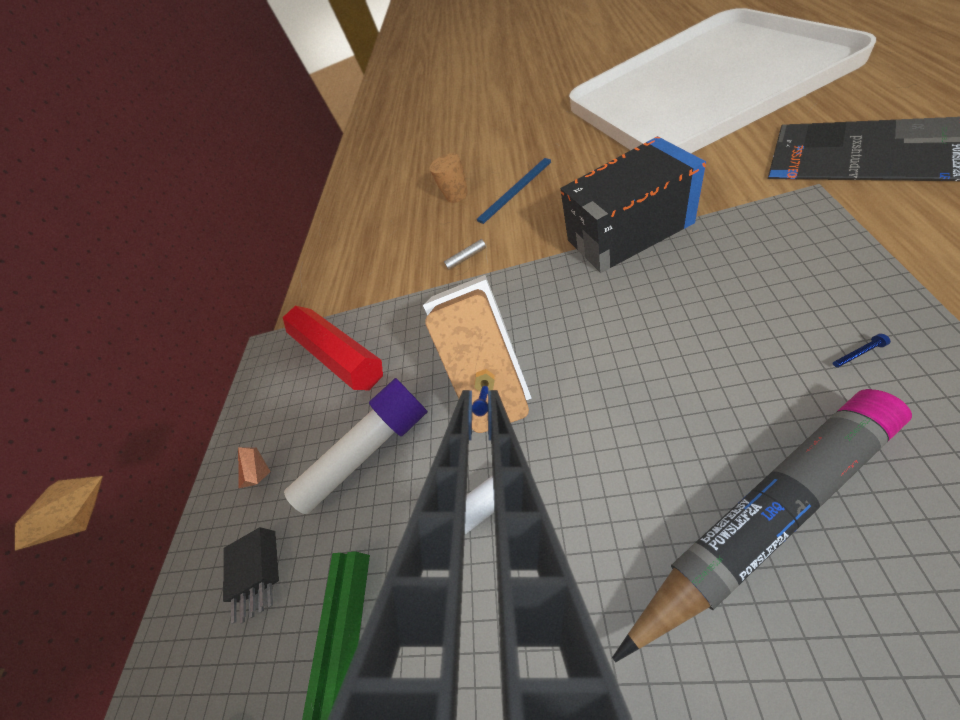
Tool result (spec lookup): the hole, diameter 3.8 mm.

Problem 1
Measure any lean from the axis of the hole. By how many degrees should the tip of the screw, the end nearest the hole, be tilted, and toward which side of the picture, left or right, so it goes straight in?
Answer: 5° to the left

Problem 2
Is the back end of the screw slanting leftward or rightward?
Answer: It slants leftward.

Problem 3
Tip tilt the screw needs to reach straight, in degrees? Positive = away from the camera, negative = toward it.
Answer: -4°

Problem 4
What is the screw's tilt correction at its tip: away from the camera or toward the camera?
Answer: The tip needs 4° toward the camera.

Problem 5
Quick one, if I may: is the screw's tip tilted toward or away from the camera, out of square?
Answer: Away

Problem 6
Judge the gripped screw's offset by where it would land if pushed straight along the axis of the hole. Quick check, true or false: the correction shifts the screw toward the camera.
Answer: False

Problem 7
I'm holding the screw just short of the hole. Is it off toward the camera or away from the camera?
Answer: It's off toward the camera.
